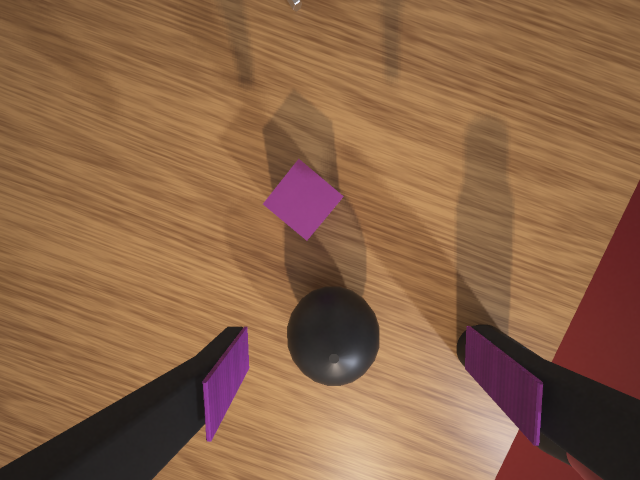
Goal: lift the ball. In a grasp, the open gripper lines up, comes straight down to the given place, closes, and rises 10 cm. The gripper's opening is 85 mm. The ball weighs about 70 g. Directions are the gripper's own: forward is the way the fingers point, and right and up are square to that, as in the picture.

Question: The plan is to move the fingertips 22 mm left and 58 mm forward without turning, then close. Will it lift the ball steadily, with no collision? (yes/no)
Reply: no

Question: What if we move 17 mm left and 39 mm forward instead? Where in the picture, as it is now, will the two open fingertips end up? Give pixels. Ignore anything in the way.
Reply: [240, 311] and [394, 310]

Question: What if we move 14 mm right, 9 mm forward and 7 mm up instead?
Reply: [285, 321] and [487, 321]
